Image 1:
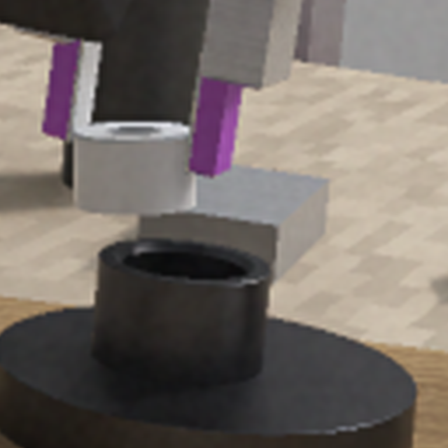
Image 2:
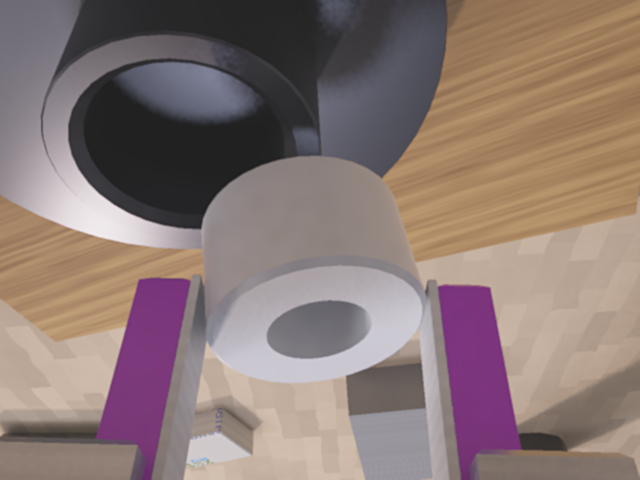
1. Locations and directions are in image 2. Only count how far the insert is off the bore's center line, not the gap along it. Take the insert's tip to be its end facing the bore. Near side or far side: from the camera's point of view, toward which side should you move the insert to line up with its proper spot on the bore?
Near side
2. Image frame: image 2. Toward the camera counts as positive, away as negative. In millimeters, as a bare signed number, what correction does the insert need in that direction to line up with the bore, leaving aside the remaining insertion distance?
5.5
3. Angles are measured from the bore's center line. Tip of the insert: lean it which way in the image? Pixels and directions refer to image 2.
Right
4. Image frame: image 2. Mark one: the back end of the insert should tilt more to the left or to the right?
left
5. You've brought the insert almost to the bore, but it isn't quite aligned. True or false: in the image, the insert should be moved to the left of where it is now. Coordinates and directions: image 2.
True
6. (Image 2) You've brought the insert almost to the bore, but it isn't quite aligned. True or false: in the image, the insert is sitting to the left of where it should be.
False
